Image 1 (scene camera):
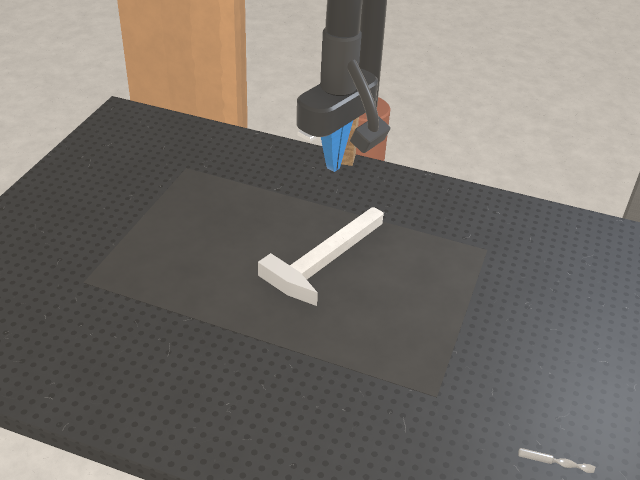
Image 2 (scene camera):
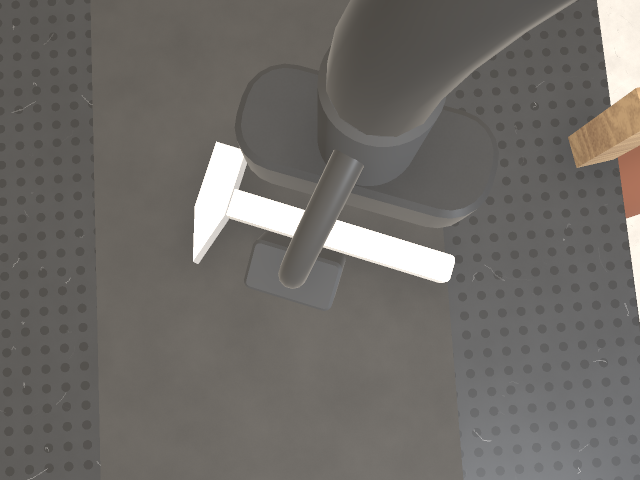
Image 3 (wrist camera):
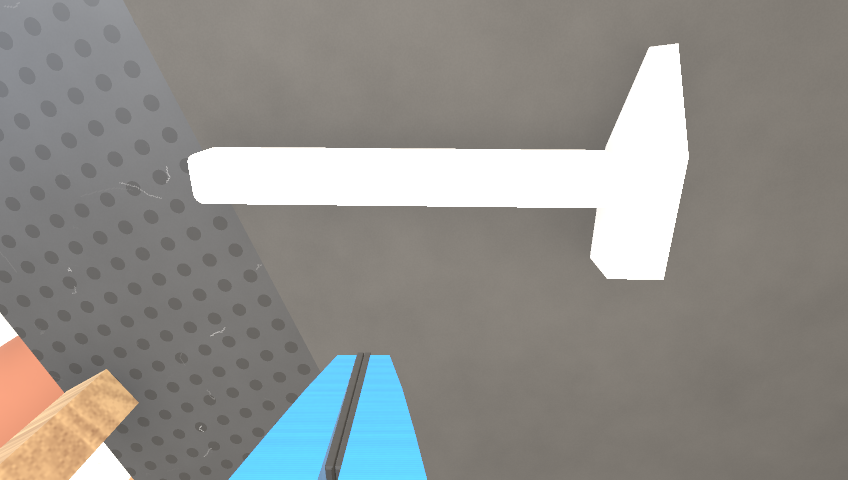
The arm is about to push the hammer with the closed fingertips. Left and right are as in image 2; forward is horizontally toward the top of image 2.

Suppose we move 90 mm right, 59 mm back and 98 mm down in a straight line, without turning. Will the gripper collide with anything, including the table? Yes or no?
No
